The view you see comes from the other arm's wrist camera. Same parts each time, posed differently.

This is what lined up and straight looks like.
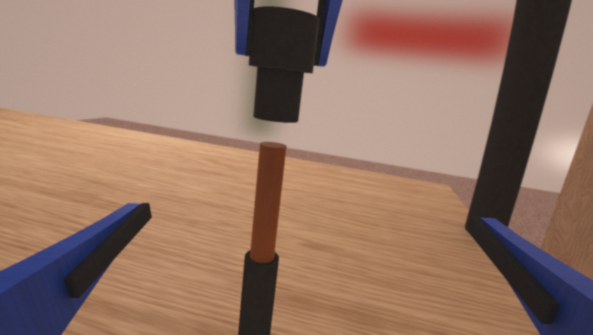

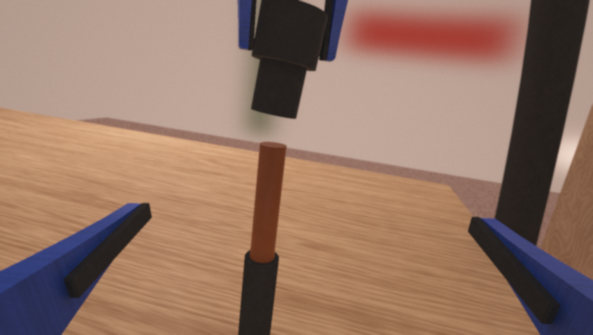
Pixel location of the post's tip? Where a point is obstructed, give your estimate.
[273, 144]

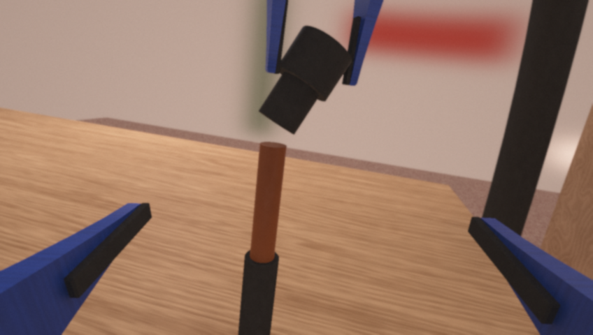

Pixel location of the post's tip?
[273, 144]

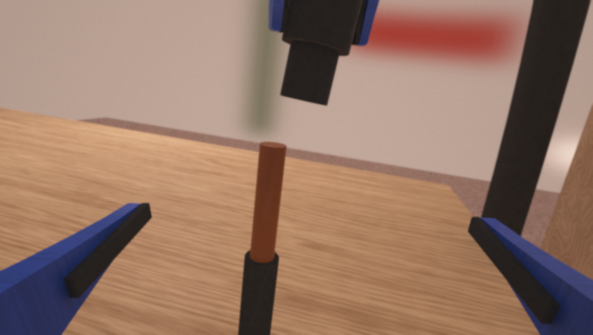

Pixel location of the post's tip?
[273, 144]

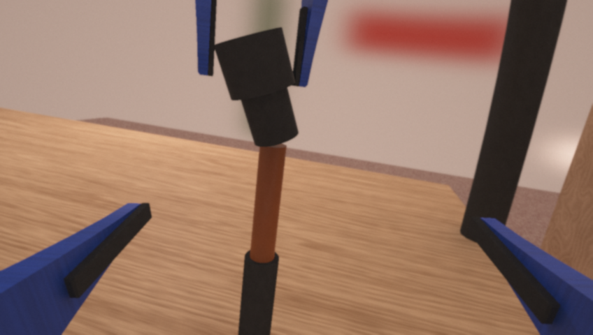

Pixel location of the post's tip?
[273, 144]

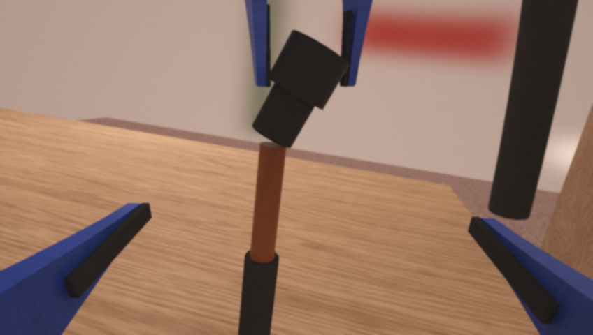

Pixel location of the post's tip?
[273, 144]
